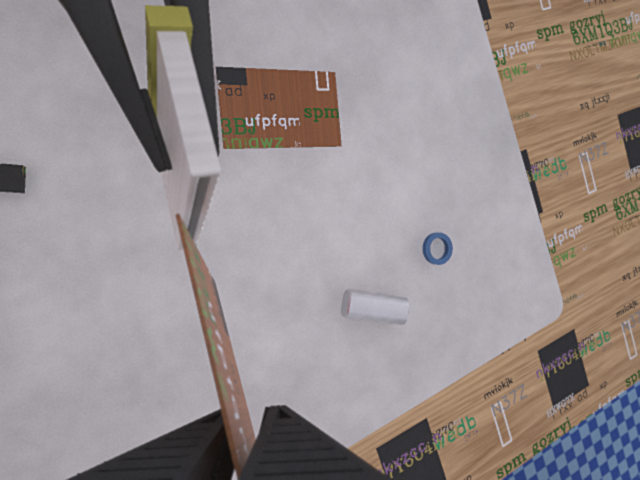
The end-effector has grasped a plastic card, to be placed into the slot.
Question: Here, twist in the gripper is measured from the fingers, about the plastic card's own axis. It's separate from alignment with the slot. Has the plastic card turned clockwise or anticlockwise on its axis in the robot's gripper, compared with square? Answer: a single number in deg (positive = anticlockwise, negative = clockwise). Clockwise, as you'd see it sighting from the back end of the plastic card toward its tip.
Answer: -8
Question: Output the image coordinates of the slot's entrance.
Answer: [194, 220]
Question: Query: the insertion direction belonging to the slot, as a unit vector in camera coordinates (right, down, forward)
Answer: [-0.28, -0.94, 0.20]
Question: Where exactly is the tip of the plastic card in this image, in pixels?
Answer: [199, 255]
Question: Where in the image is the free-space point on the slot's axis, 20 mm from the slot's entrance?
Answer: [211, 291]
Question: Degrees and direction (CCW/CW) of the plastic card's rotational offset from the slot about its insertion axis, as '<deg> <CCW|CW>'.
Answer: 14 CCW
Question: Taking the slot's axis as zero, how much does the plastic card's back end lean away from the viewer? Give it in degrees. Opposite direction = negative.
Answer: -10
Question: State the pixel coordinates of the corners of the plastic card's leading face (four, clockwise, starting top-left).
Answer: [176, 216], [180, 215], [214, 280], [212, 281]
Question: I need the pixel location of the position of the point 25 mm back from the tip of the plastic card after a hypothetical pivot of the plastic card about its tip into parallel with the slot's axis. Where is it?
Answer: [219, 342]
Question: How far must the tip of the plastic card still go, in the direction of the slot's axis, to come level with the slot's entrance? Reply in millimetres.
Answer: 8.3 mm
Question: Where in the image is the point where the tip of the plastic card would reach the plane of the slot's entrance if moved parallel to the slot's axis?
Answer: [193, 228]
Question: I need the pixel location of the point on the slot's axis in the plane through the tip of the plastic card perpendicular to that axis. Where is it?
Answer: [201, 249]
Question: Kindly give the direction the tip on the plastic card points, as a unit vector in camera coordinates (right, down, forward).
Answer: [-0.32, -0.88, 0.35]
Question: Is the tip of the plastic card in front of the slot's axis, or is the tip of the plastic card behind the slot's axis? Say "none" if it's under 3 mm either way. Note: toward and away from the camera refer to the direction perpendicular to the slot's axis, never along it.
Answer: Behind
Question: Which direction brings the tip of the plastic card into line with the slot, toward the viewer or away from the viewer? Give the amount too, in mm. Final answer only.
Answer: 6.6 mm toward
